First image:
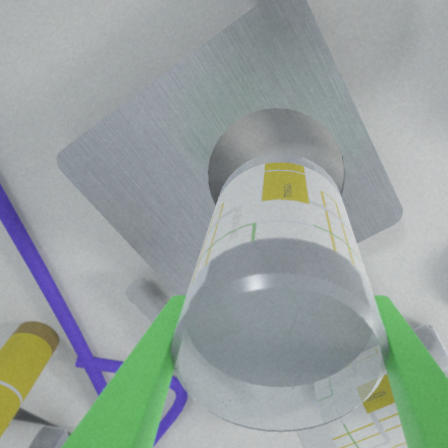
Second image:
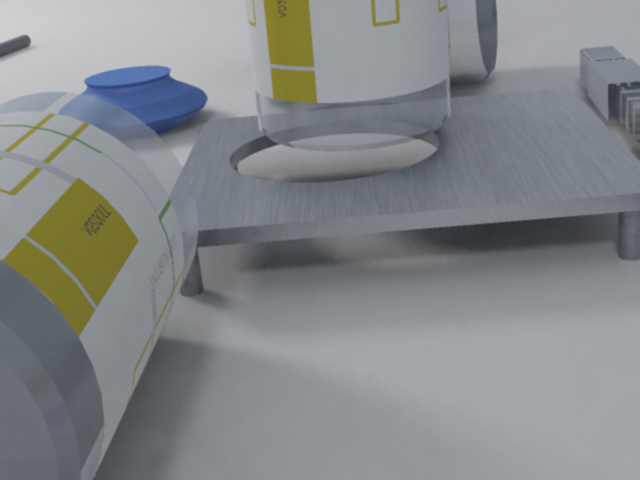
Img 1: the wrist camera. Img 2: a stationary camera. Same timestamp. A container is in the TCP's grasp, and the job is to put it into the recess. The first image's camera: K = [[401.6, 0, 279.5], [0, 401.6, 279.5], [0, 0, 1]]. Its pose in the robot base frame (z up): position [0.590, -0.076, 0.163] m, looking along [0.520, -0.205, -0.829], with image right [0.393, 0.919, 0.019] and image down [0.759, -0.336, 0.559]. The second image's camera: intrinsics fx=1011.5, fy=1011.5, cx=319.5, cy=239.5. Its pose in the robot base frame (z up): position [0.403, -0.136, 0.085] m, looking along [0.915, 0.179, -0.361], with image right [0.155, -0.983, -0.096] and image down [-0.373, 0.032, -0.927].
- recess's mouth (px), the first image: (276, 181)
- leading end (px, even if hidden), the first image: (280, 214)
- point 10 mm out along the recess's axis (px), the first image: (277, 191)
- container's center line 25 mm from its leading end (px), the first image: (280, 245)
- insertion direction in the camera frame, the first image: [-0.02, -0.56, 0.83]
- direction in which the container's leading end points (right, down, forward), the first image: [0.00, -0.56, 0.83]
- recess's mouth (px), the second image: (334, 148)
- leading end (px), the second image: (354, 124)
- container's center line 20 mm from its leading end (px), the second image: (349, 47)
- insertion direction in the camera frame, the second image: [0.10, 0.93, 0.36]
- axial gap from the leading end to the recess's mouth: 3 mm
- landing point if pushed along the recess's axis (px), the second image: (355, 134)
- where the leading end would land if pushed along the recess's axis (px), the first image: (279, 211)
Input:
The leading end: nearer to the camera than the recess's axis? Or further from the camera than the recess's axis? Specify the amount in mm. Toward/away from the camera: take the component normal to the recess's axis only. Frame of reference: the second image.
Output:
11 mm further
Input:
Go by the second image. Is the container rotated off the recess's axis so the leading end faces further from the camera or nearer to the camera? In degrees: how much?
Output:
1° further
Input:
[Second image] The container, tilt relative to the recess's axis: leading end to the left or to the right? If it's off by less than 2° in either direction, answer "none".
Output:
none
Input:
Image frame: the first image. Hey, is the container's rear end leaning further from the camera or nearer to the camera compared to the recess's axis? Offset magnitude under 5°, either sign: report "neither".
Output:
neither
